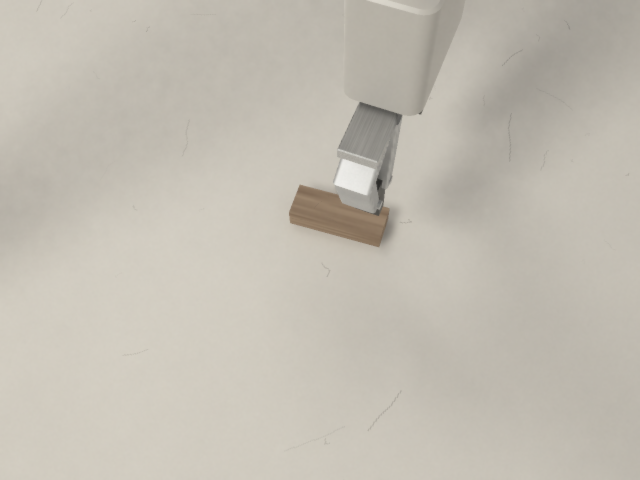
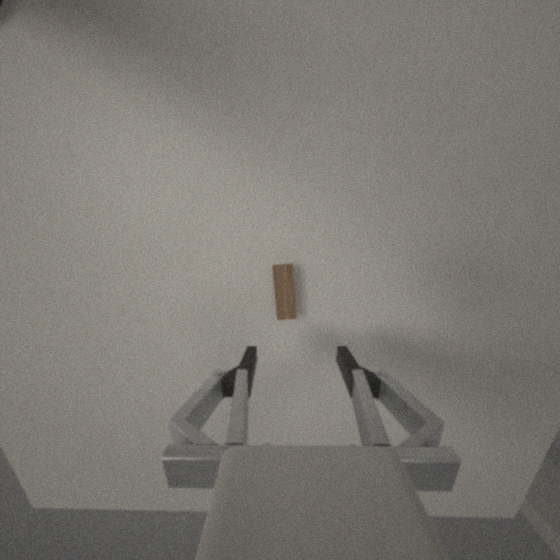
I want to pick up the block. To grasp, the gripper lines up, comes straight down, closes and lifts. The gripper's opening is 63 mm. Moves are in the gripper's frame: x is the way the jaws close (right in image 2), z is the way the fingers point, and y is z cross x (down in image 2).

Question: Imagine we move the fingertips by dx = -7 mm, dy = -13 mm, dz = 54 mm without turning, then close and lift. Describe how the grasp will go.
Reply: The fingers miss it, and close on air.

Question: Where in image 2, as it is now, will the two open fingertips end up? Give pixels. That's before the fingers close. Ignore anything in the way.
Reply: (256, 309) and (317, 309)

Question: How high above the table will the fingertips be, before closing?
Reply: 23 mm
